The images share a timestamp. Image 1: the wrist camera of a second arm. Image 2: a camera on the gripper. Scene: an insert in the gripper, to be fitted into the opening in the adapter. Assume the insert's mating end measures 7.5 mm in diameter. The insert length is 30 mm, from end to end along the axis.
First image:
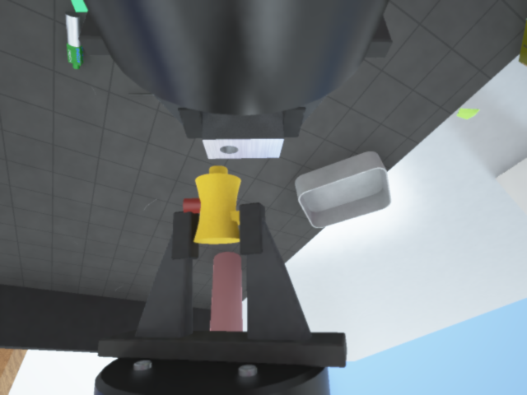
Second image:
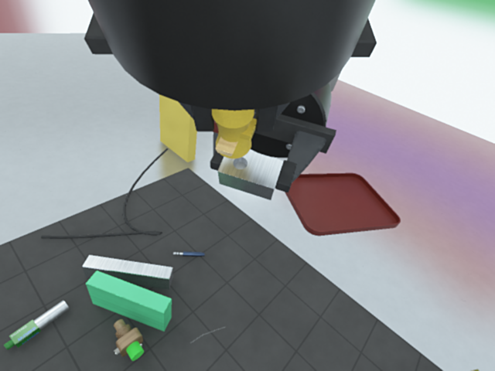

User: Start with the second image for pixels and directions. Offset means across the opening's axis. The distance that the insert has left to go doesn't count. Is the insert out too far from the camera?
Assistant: Yes

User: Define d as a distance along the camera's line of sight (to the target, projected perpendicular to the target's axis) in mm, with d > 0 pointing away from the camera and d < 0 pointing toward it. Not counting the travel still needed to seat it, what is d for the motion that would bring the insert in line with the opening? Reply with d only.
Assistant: -3.0

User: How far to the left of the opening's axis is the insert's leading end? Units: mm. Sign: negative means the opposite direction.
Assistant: 3.7

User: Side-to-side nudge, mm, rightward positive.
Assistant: 3.7 mm

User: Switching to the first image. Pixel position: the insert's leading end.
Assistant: (218, 168)

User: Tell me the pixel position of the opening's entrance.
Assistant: (229, 149)

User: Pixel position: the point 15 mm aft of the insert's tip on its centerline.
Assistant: (218, 203)

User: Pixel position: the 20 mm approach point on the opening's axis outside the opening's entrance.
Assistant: (229, 194)

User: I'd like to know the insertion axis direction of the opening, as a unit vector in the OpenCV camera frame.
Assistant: [-0.04, -0.96, 0.27]

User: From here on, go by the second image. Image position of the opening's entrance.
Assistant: (240, 163)

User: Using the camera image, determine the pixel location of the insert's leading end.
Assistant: (233, 149)

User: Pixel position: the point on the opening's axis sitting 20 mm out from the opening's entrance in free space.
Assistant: (240, 142)

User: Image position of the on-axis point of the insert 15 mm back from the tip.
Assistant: (233, 132)

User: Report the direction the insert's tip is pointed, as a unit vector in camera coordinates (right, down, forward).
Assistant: [-0.04, 0.43, 0.90]

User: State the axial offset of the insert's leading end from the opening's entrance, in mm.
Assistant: 9.3

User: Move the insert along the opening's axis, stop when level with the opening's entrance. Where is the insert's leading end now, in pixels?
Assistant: (233, 158)

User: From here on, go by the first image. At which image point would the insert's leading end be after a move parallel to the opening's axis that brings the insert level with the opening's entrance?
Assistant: (218, 148)
